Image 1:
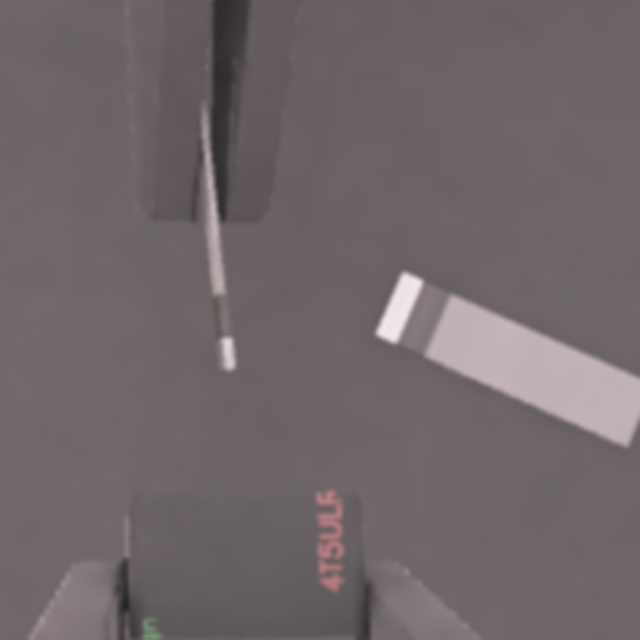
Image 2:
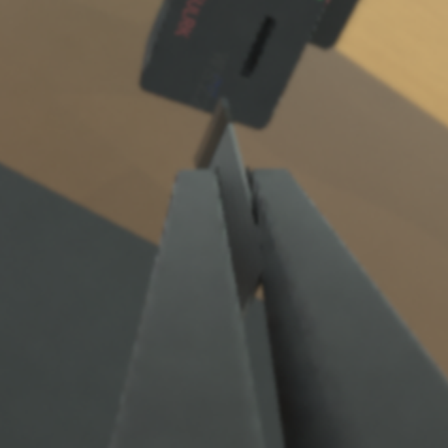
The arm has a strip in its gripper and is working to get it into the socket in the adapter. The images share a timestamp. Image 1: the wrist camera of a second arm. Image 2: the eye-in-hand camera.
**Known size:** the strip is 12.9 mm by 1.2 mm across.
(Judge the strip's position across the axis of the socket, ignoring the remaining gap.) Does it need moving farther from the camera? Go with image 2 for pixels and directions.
No.
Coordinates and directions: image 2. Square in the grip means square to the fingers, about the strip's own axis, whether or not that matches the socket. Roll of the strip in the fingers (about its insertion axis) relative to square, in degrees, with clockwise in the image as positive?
22°
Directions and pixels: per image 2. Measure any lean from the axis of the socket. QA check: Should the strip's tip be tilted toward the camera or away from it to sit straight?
The tip should be tilted 7° toward the camera.
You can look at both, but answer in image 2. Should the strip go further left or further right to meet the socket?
right
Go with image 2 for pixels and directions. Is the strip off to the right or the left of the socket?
It's off to the left.
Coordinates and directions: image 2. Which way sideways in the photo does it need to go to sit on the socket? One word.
right
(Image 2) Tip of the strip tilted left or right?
Left
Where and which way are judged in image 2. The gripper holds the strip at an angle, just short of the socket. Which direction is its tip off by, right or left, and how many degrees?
Left, 8 degrees
